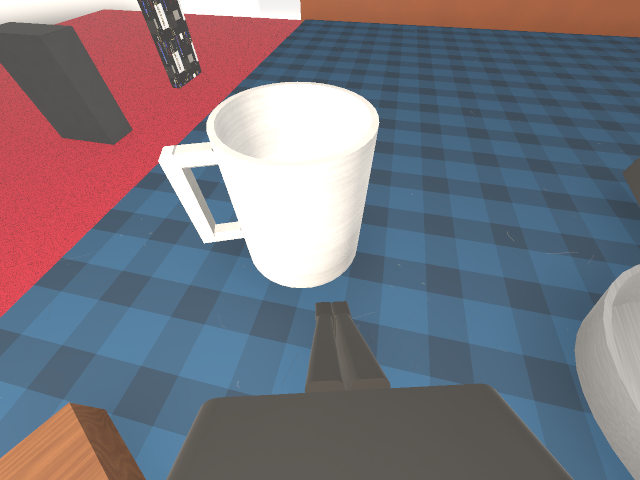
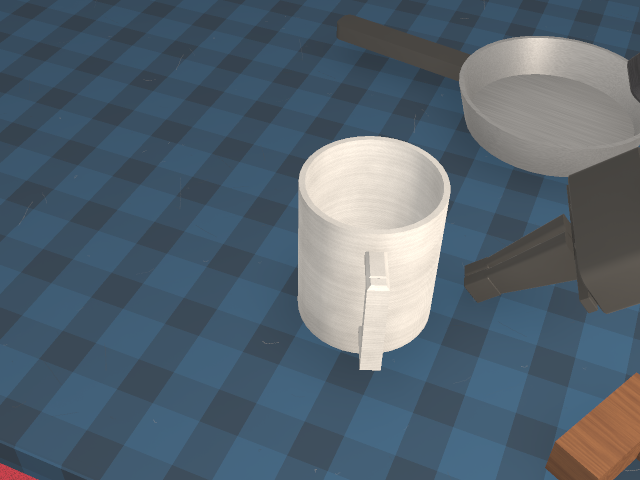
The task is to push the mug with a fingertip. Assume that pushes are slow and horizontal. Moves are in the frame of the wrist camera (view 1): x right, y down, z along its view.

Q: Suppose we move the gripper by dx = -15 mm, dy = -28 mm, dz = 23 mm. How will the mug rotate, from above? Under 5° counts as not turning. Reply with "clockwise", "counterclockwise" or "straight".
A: straight

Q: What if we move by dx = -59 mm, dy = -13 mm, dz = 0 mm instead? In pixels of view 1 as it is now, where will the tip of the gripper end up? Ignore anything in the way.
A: (235, 293)

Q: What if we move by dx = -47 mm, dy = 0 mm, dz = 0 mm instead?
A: (255, 314)
